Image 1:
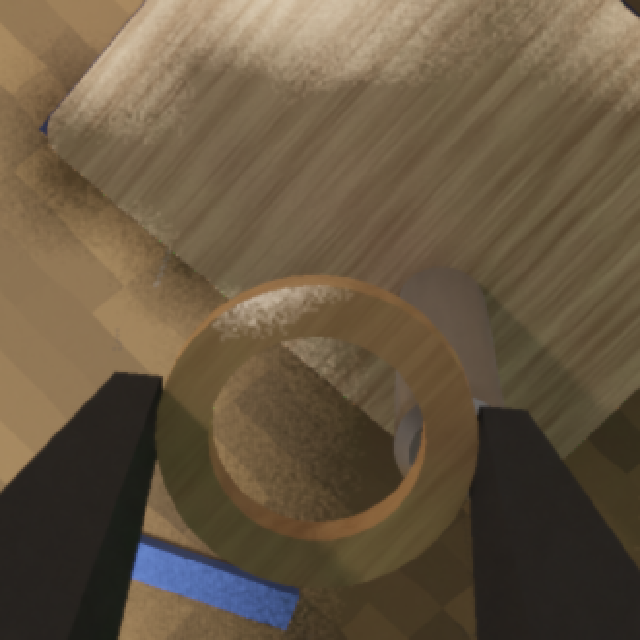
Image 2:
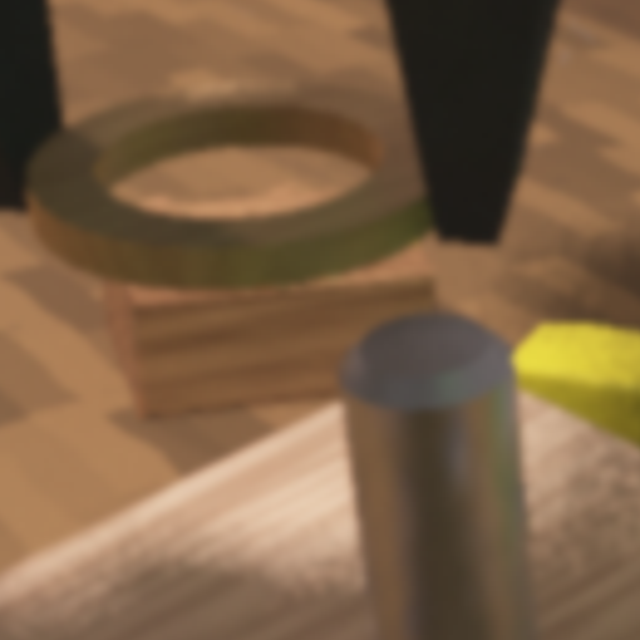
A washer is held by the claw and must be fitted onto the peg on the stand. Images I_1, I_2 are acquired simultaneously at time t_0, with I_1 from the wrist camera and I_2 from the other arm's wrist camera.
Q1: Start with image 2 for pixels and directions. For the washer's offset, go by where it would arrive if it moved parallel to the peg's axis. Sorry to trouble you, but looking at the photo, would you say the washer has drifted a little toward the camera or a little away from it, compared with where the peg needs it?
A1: away
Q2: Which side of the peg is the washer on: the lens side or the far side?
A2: the far side
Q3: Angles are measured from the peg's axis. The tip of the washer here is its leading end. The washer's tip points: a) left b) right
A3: a
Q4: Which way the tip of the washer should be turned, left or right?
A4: It should be turned to the right.
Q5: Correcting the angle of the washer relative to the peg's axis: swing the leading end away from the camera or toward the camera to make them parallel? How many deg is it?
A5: away, 1.5°
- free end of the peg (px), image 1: (453, 456)
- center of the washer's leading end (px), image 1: (317, 424)
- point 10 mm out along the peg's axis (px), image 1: (456, 498)
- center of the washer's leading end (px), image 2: (242, 201)
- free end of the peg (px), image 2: (423, 344)
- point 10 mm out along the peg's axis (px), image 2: (413, 240)
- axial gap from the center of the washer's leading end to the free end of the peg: 10 mm
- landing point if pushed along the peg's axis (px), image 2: (255, 297)
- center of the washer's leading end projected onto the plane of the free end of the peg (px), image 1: (323, 388)
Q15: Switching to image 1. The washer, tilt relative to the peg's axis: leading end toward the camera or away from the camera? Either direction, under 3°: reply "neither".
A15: neither
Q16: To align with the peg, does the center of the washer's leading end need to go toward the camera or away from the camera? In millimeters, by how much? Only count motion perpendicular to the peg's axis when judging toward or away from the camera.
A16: away, 9 mm
